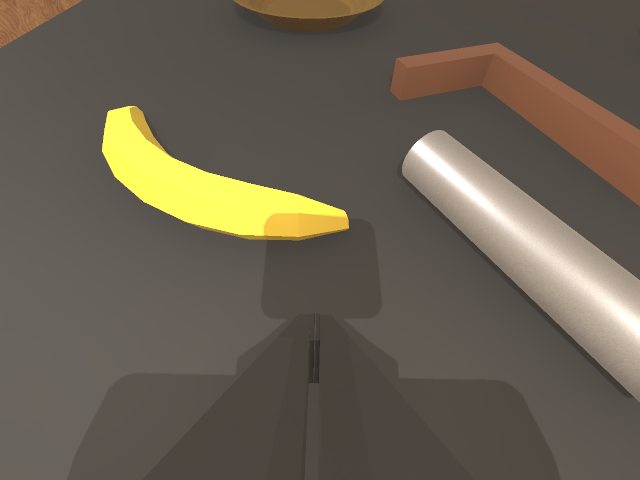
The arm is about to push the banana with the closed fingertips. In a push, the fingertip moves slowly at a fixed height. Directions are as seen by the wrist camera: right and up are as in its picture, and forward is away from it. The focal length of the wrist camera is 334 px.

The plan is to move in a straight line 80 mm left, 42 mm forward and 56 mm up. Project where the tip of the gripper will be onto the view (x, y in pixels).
(154, 195)

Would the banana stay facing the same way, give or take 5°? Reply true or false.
true
